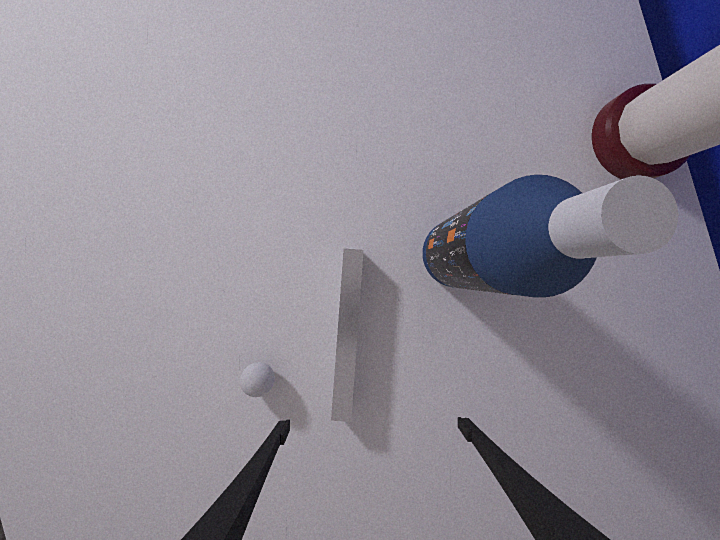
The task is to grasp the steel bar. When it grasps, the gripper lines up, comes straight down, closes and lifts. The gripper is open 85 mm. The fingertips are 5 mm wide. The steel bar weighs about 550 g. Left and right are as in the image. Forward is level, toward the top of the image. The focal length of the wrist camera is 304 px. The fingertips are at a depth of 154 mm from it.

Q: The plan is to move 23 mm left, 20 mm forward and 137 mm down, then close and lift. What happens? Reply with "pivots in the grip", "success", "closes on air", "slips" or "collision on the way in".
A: success
